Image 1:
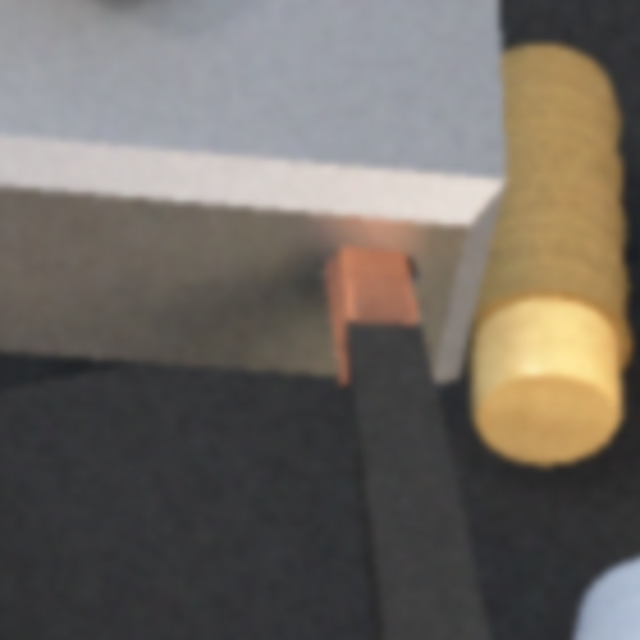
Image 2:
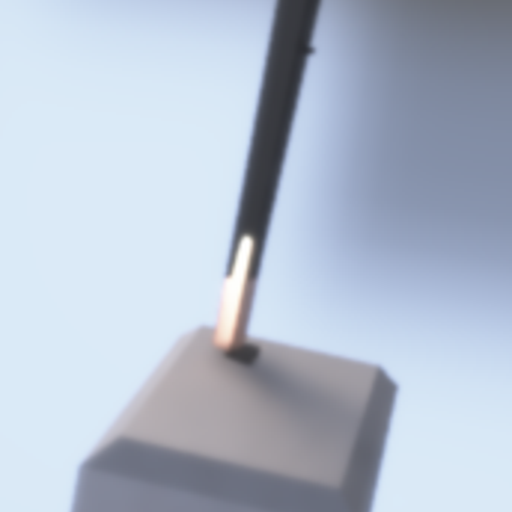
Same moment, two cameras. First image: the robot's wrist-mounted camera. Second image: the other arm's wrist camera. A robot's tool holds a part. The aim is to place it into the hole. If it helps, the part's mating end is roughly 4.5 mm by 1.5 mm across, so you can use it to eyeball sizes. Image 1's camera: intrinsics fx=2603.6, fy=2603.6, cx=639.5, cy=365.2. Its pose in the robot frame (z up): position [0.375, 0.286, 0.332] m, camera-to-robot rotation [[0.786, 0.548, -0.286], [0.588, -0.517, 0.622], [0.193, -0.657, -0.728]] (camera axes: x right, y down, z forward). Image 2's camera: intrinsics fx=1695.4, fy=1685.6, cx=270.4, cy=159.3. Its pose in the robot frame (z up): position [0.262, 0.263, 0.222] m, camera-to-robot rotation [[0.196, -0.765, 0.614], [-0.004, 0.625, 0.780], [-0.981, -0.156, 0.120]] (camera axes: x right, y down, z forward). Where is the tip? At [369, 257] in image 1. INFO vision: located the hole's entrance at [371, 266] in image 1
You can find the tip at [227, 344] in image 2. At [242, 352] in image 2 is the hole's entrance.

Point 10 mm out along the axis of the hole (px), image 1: [371, 422]
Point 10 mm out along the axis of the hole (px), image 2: [269, 215]
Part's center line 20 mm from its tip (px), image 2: [286, 63]
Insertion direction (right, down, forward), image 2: [-0.19, 0.96, 0.19]
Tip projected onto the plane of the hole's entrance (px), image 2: [226, 349]
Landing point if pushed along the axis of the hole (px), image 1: [369, 251]
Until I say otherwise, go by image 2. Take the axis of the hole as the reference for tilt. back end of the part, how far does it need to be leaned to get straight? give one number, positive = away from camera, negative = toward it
-7°
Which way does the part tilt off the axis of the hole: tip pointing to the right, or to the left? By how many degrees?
Left, 1 degree
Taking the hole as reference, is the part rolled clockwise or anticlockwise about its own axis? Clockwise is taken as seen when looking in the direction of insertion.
Clockwise
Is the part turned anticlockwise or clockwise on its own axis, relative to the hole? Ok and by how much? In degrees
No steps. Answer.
Clockwise, 6 degrees
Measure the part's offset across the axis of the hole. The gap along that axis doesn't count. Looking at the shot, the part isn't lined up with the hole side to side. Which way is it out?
Left
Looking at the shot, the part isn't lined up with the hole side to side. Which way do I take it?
Right
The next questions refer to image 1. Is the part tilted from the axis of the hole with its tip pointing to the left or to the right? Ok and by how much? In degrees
Left, 7 degrees
